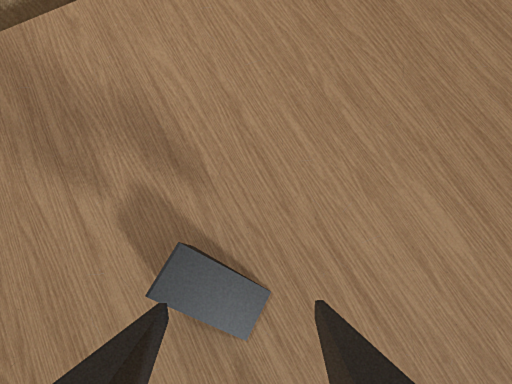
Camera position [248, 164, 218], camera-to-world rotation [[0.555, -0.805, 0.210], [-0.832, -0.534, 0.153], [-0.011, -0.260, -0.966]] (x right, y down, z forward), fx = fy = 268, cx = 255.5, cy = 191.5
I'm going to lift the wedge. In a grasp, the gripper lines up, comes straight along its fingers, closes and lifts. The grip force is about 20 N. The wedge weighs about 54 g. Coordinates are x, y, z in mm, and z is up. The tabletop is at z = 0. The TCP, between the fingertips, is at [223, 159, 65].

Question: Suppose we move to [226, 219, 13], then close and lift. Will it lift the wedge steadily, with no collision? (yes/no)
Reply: no

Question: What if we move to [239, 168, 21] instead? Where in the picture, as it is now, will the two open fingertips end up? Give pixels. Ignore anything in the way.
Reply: [192, 272] and [302, 270]

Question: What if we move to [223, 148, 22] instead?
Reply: [200, 309] and [315, 307]

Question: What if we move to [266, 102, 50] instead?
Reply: [297, 298] and [430, 296]

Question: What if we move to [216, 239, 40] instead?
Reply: [79, 240] and [196, 238]

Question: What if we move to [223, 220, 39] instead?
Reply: [108, 248] and [226, 246]

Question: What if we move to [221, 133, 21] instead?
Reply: [217, 325] and [333, 323]

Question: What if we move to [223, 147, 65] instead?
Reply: [185, 324] and [333, 321]
